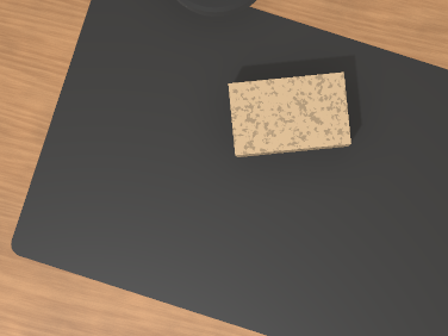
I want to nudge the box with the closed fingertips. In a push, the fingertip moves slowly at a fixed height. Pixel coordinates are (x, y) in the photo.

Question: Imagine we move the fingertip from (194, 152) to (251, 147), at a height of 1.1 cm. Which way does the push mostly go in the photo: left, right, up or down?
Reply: right

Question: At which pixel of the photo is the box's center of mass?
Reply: (289, 115)

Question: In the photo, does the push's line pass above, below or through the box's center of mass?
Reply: Below it

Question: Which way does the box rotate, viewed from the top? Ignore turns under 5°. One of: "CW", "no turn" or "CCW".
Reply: CCW
